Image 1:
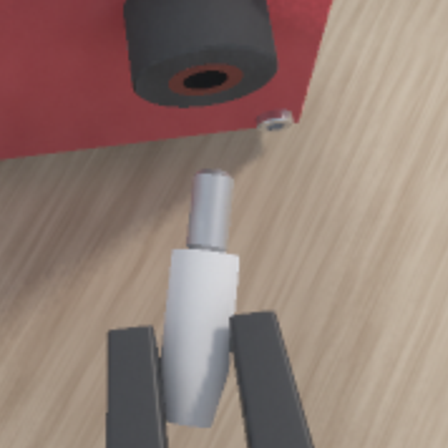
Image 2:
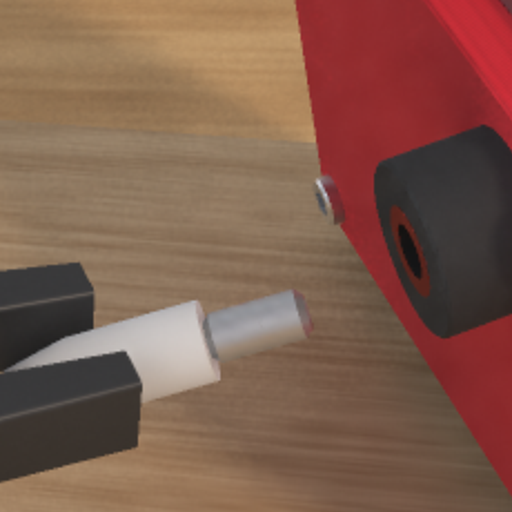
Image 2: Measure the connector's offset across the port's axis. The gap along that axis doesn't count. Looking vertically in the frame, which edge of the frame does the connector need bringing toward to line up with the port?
The top edge

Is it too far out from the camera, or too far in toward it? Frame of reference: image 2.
Too far out from the camera, 2.9 mm.

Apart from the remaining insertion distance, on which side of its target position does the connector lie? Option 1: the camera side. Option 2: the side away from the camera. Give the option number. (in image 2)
2

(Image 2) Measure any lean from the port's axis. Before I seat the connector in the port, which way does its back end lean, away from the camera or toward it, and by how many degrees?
Away from the camera, by 15 degrees.

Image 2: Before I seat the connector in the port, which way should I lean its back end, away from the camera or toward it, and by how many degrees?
Toward the camera, by 15 degrees.

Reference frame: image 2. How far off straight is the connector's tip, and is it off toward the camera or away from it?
15°, toward the camera

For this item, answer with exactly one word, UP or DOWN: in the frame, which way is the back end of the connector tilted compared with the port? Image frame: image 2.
UP

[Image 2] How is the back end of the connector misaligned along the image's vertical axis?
Tilted up
